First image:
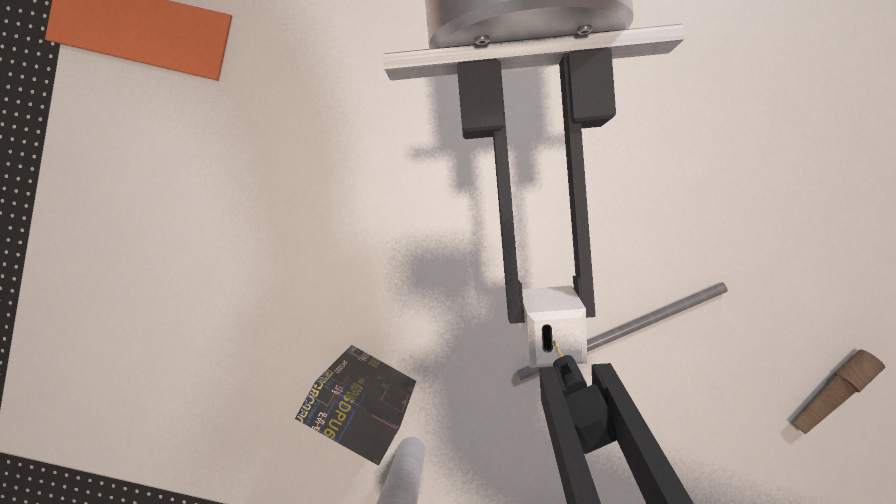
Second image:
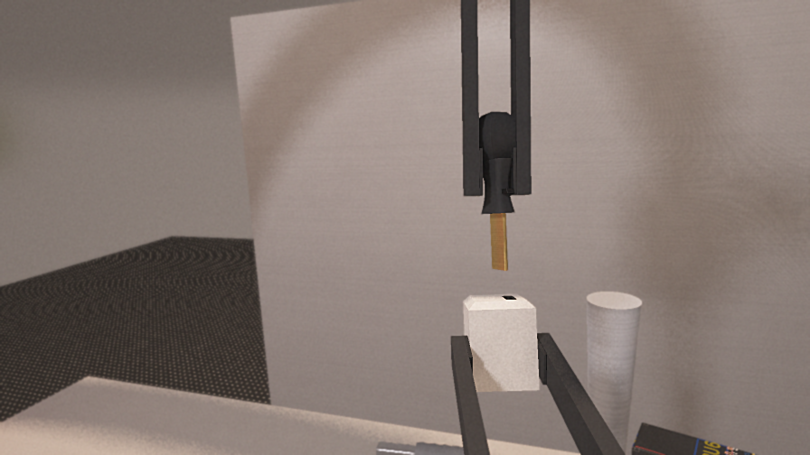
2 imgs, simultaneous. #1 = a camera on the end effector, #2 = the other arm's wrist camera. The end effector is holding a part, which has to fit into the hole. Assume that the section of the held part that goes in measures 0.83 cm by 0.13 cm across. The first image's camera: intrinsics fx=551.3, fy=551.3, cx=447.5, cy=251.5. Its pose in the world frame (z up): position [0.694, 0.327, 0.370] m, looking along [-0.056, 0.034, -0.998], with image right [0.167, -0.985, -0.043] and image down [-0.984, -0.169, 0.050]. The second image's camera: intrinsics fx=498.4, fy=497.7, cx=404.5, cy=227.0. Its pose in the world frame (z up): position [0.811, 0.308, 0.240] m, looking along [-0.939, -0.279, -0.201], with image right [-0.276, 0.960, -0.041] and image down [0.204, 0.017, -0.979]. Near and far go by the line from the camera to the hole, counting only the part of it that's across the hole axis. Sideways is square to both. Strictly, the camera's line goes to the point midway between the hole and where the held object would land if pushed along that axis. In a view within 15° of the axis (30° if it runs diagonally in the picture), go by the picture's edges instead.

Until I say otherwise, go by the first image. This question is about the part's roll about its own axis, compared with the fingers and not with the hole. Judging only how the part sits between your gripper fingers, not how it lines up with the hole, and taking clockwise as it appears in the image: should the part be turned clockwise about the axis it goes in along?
Yes

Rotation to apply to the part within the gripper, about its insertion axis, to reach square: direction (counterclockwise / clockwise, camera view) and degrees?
clockwise, 23°

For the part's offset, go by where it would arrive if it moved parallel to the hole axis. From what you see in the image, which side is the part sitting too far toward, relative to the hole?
The right

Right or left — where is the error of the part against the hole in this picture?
Right

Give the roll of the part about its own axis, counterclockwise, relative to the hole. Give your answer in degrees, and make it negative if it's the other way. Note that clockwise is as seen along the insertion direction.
23

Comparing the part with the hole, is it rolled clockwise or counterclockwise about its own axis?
counterclockwise

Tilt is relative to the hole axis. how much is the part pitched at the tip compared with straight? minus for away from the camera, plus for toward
-2°

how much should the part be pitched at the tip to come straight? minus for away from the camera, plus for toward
+2°

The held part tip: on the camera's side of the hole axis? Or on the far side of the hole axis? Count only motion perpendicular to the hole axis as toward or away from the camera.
far side

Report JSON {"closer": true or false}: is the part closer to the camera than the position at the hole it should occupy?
{"closer": false}

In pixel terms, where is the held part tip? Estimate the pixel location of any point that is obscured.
(559, 350)

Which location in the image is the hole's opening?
(547, 338)

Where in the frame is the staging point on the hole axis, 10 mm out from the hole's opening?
(552, 351)

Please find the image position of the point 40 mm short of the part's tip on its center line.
(587, 415)

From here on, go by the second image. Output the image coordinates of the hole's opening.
(509, 297)

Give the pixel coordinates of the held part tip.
(499, 269)

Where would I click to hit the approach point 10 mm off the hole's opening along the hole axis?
(507, 265)

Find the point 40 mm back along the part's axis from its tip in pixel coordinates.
(494, 141)

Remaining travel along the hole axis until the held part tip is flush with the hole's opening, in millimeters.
8.8 mm

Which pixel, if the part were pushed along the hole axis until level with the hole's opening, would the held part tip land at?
(501, 297)

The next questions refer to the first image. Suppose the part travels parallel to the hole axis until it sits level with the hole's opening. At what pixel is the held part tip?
(554, 339)
